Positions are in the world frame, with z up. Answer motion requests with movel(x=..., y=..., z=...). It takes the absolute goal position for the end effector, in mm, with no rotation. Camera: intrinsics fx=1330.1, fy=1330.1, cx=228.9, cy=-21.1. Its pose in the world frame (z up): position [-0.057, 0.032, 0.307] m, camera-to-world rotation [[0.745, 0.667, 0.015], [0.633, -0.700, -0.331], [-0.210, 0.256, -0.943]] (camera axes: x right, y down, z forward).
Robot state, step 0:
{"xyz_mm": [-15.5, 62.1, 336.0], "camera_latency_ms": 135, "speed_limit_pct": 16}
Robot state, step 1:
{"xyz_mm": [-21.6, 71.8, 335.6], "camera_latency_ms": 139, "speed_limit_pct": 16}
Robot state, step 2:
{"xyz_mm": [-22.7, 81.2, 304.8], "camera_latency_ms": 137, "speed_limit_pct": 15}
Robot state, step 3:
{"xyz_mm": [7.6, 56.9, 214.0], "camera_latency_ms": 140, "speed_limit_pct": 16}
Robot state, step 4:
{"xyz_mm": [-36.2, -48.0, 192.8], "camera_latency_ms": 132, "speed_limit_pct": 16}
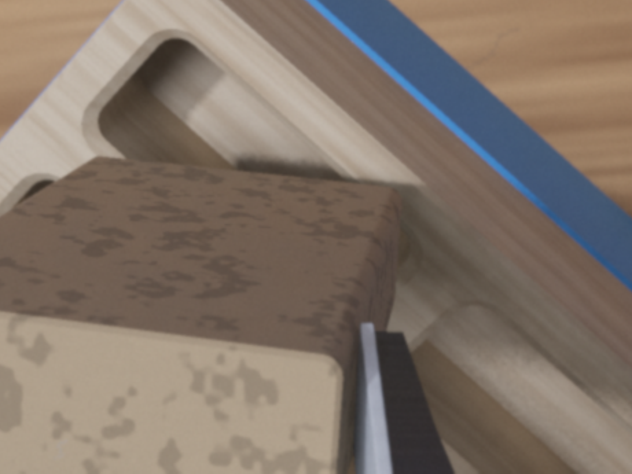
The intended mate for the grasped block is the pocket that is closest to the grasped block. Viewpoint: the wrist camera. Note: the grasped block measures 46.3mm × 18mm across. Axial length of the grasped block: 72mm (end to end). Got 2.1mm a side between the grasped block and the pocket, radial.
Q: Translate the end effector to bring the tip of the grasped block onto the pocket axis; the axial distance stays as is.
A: movel(x=-37.5, y=-48.0, z=192.8)
